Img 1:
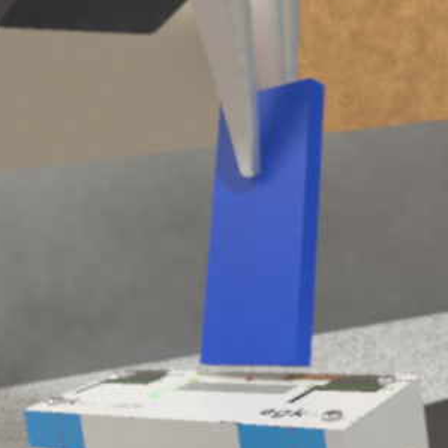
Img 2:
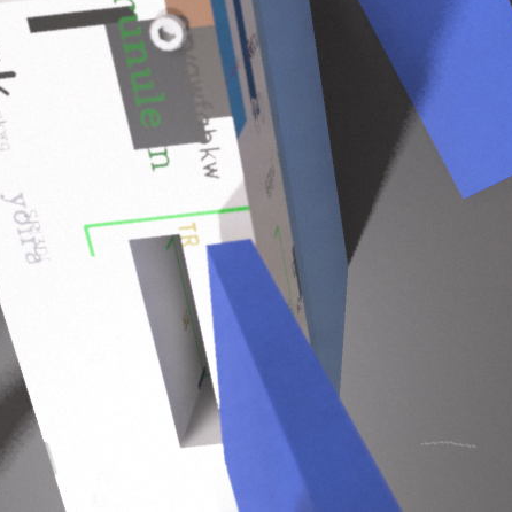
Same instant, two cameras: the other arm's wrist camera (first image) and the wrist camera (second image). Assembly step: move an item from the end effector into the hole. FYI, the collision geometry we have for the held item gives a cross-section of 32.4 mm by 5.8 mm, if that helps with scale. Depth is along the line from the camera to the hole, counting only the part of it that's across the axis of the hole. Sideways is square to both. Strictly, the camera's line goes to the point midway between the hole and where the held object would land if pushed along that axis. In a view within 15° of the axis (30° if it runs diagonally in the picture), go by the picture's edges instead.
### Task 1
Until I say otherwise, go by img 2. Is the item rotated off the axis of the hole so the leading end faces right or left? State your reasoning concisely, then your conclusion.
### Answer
Leading end at (236, 352)
30 mm back along its center line: (288, 487)
If it were straight, that would be at (192, 508)
The difference has a component of 84.4 px right
At about 9.73 px/mm, that's 84.4 / 9.73 = 8.7 mm
Its rear end leans asin(8.7 / 30) = 17° that way, so its leading end points left
Answer: Left
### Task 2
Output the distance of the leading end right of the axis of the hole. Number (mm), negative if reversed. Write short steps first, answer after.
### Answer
Leading end at (236, 352), hole at (179, 346)
Gap along the axis ≈ 3.1 mm
Pushed straight in, it lands at (239, 340)
Its miss has a component of 54.6 px right
Scale that way ≈ 7.34 px/mm
Offset = 54.6 / 7.34 = 7.4 mm
Answer: 7.4
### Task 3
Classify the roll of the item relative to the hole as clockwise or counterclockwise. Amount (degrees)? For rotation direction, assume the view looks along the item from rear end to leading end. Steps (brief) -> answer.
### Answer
Across its leading end, its midline runs from (214, 356) to (257, 348)
Matched to the hole, that would run from (215, 358) to (257, 346)
So it's rolled about 7° clockwise
Answer: Clockwise, 7°
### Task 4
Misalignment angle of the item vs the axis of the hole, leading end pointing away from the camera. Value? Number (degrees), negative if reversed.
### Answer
9
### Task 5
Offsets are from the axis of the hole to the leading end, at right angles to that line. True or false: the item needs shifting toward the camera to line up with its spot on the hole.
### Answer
False
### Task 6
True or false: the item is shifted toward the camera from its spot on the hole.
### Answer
True
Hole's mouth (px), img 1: (234, 387)
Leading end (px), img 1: (253, 365)
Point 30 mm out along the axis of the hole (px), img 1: (217, 265)
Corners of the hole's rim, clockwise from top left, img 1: (172, 390), (190, 381), (300, 385), (283, 394)
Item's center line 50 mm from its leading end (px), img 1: (265, 173)
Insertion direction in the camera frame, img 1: [0.13, 0.99, 0.08]
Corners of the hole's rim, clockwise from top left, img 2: (127, 239), (180, 233), (227, 444), (179, 449)
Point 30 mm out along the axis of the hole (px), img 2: (119, 495)
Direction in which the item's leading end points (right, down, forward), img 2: [-0.35, -0.31, 0.89]
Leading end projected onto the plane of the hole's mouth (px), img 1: (254, 377)
